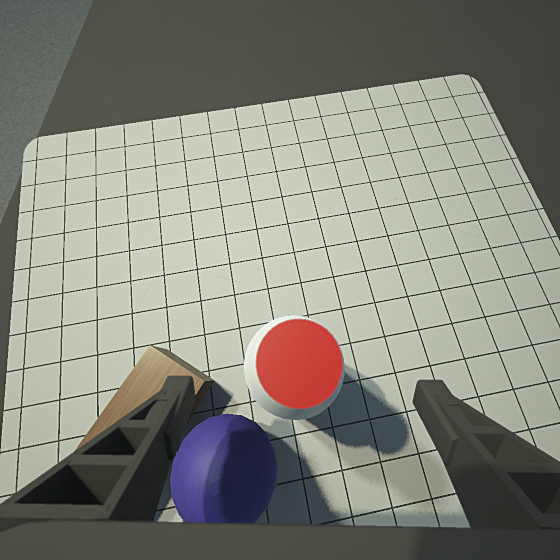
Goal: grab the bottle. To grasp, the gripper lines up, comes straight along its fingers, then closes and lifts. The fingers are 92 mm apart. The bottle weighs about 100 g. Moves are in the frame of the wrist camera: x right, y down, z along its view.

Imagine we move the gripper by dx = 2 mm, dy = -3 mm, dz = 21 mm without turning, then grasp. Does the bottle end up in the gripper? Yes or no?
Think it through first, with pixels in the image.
Open fingertips: [210, 366] and [398, 369]
Their height above the table: 62 mm
Way in: clear.
The fingers overlap it by 32 mm from their tips.
Width at the pads: 43 mm
Once gripped, the pads press on it head-on.
Weight: about 100 g
Center of mass: [291, 367]
The pads can hold that.
Answer: Yes

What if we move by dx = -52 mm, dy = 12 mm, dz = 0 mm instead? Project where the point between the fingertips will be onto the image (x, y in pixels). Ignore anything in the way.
[180, 417]

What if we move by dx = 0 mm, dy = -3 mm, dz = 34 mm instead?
[299, 360]

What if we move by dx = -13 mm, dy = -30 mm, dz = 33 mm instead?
[275, 309]

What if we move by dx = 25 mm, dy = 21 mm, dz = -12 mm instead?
[372, 455]
